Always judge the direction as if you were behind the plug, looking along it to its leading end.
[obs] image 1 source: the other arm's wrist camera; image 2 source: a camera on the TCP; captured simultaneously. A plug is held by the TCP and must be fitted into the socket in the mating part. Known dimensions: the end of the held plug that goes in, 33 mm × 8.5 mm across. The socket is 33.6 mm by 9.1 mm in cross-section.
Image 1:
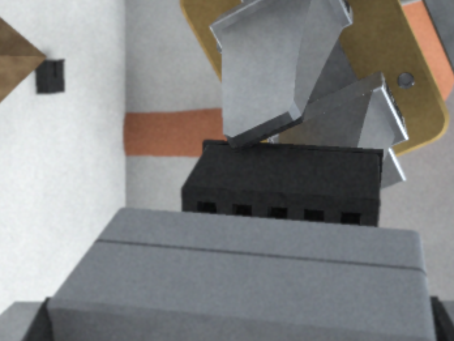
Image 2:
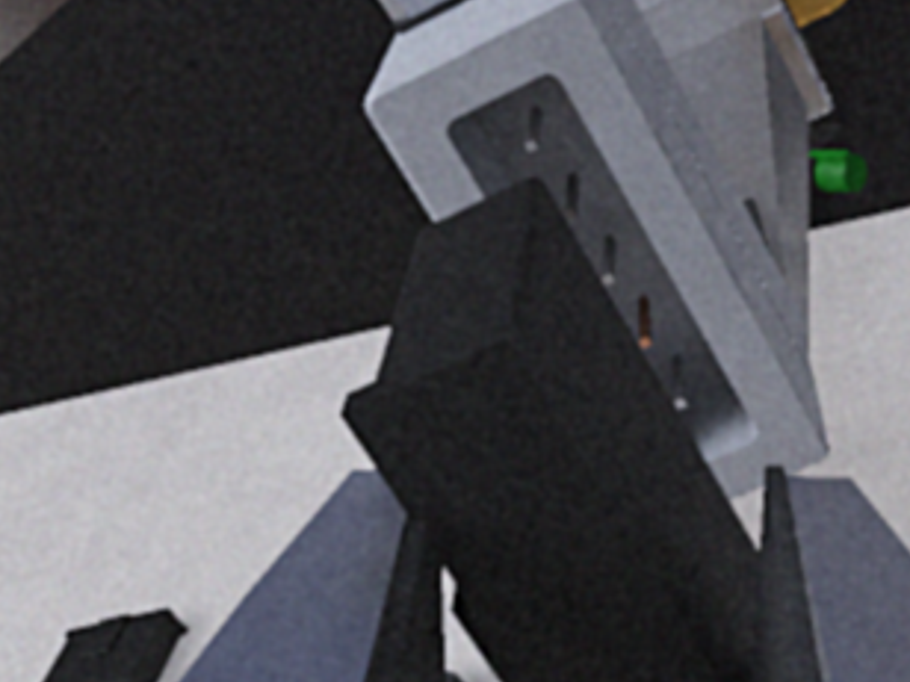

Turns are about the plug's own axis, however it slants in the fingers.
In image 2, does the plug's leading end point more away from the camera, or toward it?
away

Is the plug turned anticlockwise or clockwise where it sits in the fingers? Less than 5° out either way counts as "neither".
anticlockwise
